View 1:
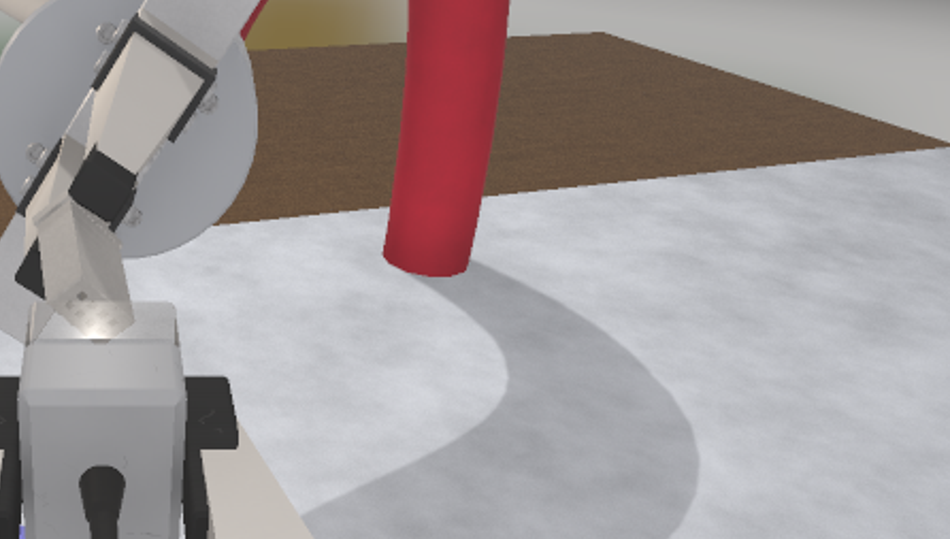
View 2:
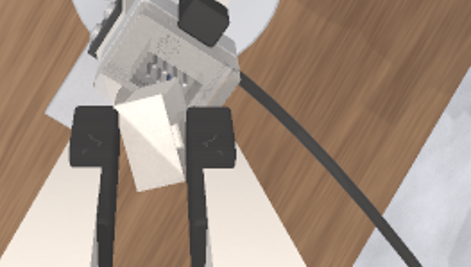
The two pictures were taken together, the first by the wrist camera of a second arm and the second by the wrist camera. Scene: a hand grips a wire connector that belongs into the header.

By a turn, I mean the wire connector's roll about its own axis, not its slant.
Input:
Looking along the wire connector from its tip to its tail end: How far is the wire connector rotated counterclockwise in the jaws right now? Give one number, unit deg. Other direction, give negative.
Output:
-16
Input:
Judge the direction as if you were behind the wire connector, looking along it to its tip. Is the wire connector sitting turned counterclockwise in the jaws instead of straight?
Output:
Yes
